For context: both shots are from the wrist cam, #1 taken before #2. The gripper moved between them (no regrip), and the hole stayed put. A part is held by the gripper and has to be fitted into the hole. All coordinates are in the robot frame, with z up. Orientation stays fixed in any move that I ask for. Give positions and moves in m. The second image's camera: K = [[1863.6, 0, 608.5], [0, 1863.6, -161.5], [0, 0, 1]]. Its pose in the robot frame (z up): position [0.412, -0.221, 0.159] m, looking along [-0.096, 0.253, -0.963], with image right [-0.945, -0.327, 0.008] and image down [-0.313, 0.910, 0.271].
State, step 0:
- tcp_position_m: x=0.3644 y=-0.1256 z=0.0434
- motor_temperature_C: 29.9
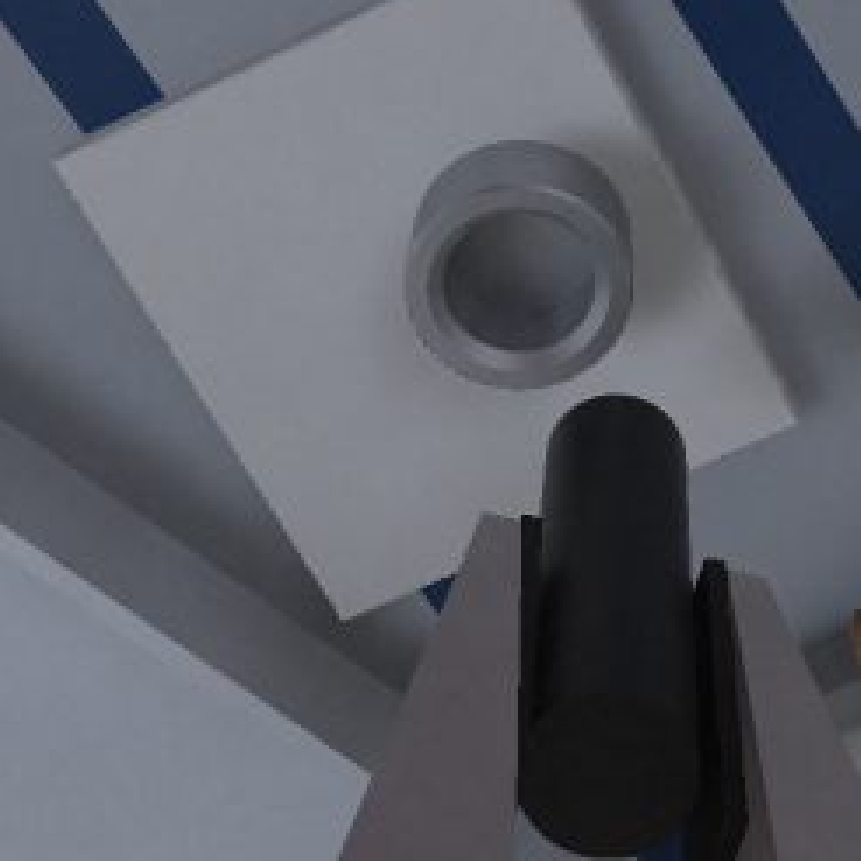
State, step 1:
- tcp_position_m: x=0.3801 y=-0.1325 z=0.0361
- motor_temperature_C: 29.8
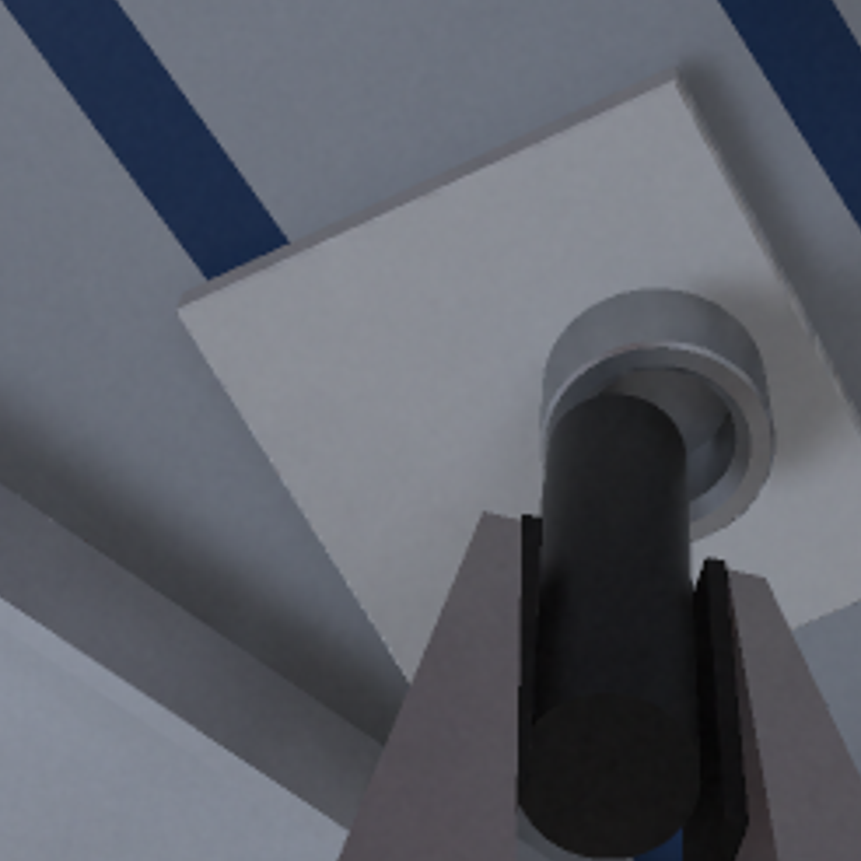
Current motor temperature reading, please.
29.8 C

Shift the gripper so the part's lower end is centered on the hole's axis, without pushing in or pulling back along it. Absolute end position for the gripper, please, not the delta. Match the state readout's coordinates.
x=0.3764 y=-0.1332 z=0.0361
